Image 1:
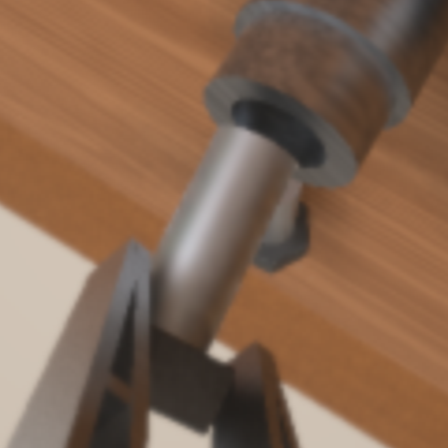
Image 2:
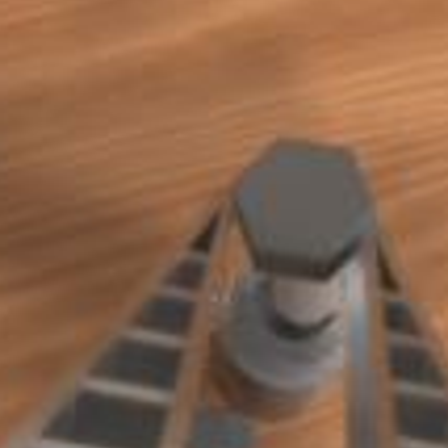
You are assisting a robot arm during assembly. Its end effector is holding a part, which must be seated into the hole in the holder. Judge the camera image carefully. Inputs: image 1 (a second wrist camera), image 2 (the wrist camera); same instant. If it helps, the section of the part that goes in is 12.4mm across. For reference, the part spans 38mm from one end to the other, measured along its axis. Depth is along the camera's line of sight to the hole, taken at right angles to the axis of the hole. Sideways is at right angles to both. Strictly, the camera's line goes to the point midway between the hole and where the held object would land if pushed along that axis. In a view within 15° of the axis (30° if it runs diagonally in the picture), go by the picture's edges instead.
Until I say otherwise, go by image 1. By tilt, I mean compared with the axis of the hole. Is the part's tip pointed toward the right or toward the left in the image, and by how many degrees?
Toward the left, 6°

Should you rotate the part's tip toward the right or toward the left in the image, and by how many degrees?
Toward the right, 6°

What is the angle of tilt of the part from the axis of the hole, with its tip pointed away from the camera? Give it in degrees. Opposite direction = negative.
-9

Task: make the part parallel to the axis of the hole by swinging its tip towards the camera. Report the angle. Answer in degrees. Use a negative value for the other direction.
-9

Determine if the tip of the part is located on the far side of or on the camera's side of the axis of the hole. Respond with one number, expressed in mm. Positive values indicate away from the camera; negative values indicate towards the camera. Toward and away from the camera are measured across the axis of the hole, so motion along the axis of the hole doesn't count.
0

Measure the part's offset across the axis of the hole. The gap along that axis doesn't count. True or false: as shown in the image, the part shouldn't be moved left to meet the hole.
True

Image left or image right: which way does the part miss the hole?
Image left
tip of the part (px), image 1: (257, 147)
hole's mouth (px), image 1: (278, 134)
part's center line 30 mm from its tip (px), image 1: (161, 341)
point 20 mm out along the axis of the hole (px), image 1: (206, 249)
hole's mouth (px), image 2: (296, 301)
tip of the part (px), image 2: (305, 293)
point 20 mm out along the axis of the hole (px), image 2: (310, 269)
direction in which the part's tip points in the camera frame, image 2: [-0.02, 0.45, 0.89]
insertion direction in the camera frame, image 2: [-0.16, 0.34, 0.93]
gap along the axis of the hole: 3 mm
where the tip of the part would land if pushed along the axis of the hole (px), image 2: (303, 298)
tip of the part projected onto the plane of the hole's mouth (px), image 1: (268, 129)

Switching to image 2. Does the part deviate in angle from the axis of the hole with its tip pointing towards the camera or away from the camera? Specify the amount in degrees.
towards, 3 deg
